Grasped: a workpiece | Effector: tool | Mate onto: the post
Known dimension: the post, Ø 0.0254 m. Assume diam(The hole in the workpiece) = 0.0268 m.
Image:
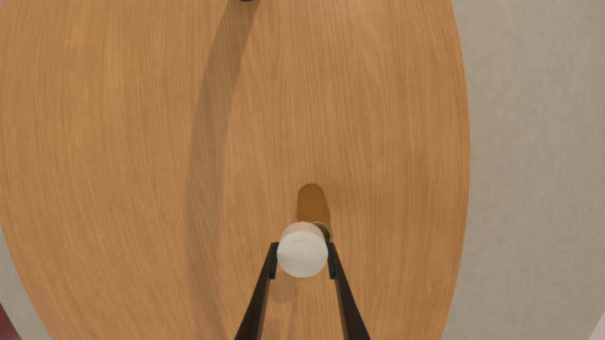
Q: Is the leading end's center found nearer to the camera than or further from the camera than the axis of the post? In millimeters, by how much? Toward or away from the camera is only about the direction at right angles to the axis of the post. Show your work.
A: Leading end at (302, 242), post at (316, 237)
Gap along the axis ≈ 12.8 mm
Pushed straight on, it lands at (302, 235)
Its miss has a component of 3.3 px nearer to the camera
Scale that way ≈ 1.21 px/mm
Offset = 3.3 / 1.21 = 2.7 mm
So: Nearer, 2.7 mm

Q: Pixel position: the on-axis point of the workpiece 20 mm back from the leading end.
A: (302, 253)

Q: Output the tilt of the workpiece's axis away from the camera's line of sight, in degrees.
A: 19 deg

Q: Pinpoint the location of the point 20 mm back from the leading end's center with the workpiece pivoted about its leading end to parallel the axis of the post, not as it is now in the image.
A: (302, 256)
